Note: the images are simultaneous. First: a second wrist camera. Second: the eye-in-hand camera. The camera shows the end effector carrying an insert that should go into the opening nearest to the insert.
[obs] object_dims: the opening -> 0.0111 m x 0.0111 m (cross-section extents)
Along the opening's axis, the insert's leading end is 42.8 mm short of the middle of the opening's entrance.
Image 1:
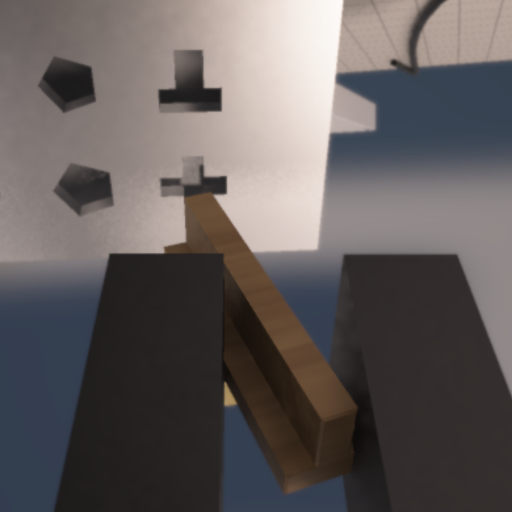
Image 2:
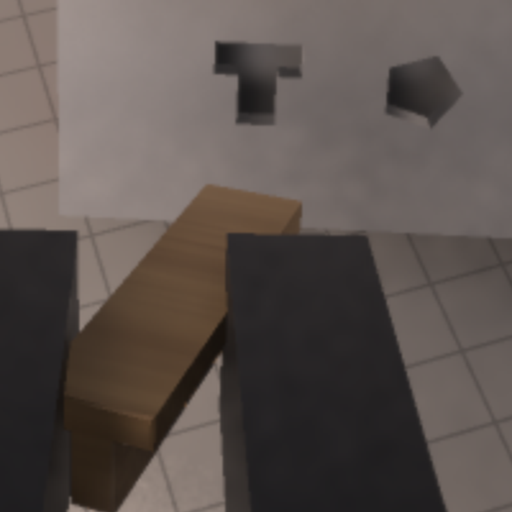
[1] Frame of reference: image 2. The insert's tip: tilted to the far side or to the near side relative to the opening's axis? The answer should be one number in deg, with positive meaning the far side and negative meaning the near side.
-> 0
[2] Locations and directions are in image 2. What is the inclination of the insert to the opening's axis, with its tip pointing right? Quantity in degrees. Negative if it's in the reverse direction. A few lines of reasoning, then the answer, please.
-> Tip at [252, 236]
30 mm back along its center line: [135, 397]
If it were straight, that would be at [246, 413]
The difference has a component of 112.3 px left
At about 12.73 px/mm, that's 112.3 / 12.73 = 8.8 mm
Its rear end leans asin(8.8 / 30) = 17° that way, so its tip points right
Answer: 17
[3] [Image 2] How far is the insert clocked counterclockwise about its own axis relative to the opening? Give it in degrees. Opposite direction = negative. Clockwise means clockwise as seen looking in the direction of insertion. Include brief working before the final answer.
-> Across its tip, its midline runs from [205, 227] to [300, 245]
Matched to the opening, that would run from [205, 227] to [300, 245]
So it's rolled about 0°
Answer: 0
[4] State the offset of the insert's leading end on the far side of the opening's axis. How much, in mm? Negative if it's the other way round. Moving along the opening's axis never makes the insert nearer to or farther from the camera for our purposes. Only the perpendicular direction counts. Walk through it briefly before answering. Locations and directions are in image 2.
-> Image 2: tip at [252, 236], opening at [257, 84]
Image 1: tip at [198, 226], opening at [189, 82]
Let g be the gap along the axis, d the offset away from image 2's camera, and s the offset to the right in image 2
s ≈ 0.0 mm
In image 2 it looks 14.8 mm out along the axis: 0.36 g + 0.93 d = 14.8
In image 1 it looks 17.6 mm out along the axis: 0.4 g - 0.92 d = 17.6
Solving: g = 42.6 mm, d = -0.6 mm
Answer: -0.6
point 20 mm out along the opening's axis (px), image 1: [192, 137]
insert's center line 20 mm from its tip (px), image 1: [257, 323]
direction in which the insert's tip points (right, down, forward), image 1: [-0.37, -0.63, 0.68]
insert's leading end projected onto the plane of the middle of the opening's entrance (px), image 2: [257, 79]
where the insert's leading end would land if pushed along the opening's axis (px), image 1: [189, 85]
